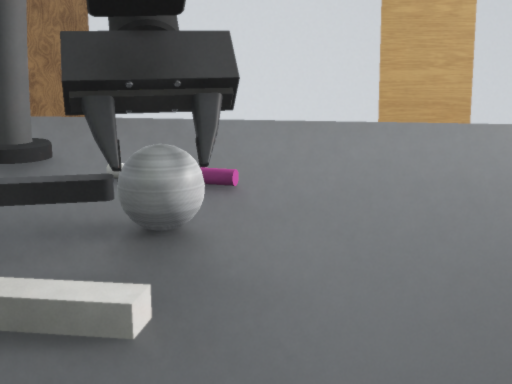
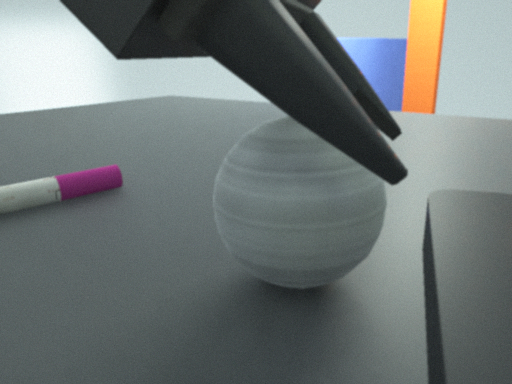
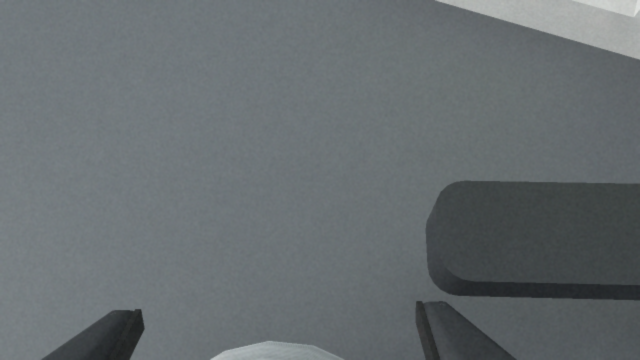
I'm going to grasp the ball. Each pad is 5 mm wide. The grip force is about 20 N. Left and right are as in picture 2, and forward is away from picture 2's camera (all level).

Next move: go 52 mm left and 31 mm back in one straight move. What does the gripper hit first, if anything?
The ball
